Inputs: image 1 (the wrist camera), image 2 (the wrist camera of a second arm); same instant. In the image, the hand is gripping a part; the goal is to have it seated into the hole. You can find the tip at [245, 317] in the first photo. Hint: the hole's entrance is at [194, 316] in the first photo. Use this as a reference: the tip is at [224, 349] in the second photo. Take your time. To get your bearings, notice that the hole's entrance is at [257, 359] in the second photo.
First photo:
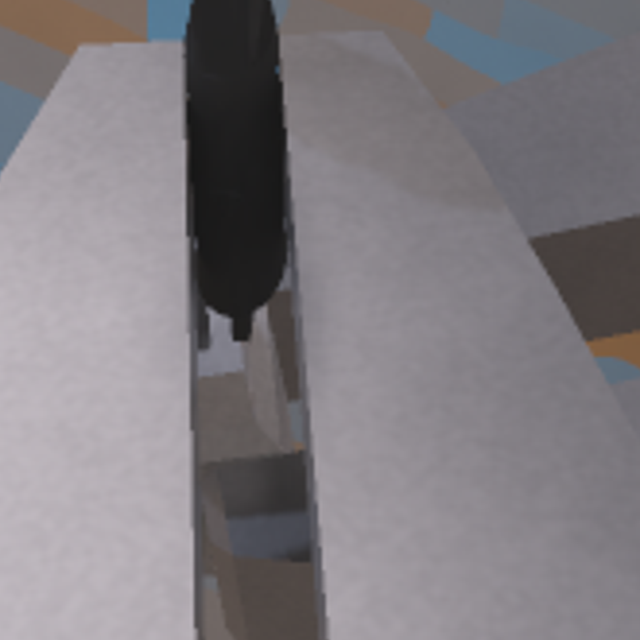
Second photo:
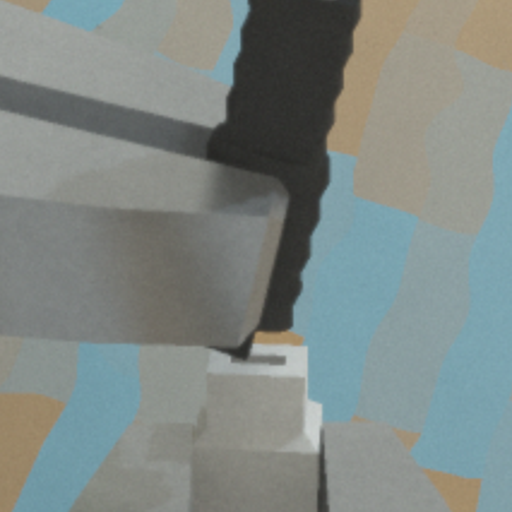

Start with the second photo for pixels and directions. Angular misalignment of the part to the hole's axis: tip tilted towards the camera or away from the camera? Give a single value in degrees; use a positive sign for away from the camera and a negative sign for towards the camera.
+8
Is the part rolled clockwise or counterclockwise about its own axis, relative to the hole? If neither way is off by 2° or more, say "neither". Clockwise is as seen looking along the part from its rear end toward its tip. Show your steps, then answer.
Across its tip, its midline runs from [200, 341] to [248, 357]
Matched to the hole, that would run from [199, 344] to [249, 355]
So it's rolled about 10° clockwise
Answer: clockwise
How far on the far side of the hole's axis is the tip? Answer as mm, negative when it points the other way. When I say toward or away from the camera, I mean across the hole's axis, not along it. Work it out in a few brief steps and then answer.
The second photo: tip at [224, 349], hole at [257, 359]
The first photo: tip at [245, 317], hole at [194, 316]
Let g be the gap along the axis, d the offset away from the second photo's camera, and s the offset to the right in the second photo
s ≈ -3.3 mm
In the second photo it looks 0.9 mm out along the axis: 0.86 g + 0.51 d + 0.01 s = 0.9
In the first photo it looks 3.3 mm across the axis (right is positive): -1.0 d + 0.03 s = 3.3
Solving: g = 3.1 mm, d = -3.4 mm
Answer: -3.4
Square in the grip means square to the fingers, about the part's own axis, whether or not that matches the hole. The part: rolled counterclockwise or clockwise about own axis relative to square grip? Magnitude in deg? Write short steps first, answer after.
Across its tip, its midline runs from [200, 341] to [248, 357]
Square in the fingers, that would run from [199, 343] to [249, 355]
So it's rolled about 8° clockwise
Answer: clockwise, 8°
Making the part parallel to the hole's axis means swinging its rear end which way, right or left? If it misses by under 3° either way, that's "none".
left
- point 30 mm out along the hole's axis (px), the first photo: [122, 31]
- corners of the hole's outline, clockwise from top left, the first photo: [178, 284], [205, 280], [211, 349], [183, 353]
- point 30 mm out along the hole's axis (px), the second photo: [256, 81]
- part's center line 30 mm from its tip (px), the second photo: [286, 85]
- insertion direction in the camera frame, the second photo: [0.01, 0.92, 0.38]
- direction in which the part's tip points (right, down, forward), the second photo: [-0.19, 0.85, 0.50]
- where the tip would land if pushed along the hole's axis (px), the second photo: [225, 377]
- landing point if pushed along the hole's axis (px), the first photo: [251, 344]
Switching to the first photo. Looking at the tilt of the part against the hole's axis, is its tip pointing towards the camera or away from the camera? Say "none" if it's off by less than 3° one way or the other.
towards
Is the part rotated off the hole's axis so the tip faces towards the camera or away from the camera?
towards
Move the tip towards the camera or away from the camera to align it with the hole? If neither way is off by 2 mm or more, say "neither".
away
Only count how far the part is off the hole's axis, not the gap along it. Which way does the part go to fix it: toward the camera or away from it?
Away from the camera, 3.4 mm.
